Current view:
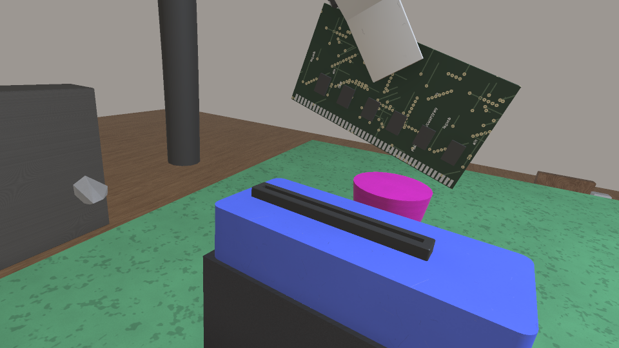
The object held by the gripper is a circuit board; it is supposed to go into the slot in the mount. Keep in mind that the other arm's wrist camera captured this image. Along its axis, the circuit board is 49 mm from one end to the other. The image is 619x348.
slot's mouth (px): [333, 210]
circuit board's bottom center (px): [364, 139]
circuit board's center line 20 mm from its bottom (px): [382, 102]
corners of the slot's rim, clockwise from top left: [262, 187], [265, 185], [423, 239], [421, 242]
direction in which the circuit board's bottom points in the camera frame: [-0.34, 0.82, 0.46]
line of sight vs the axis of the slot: 65°
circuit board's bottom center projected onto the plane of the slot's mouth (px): [353, 210]
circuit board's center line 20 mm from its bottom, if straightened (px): [371, 98]
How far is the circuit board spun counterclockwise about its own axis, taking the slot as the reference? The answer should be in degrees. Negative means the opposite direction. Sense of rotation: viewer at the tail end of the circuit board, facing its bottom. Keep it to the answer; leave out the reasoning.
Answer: 2
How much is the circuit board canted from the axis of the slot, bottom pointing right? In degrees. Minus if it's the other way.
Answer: -16
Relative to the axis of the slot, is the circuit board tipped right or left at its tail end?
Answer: right
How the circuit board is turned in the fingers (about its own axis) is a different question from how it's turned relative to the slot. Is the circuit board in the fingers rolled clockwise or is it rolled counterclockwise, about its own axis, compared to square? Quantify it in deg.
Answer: 12° clockwise
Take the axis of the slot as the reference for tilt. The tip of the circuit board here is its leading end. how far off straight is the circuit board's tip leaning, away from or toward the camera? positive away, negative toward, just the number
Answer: +7°
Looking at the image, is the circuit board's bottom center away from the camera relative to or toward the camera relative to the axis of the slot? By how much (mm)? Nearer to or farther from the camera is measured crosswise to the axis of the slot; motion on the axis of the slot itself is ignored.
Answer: 3.2 mm away
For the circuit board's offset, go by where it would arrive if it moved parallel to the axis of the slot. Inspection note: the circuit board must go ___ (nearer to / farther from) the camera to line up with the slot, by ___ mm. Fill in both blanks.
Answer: Nearer to, 3.2 mm
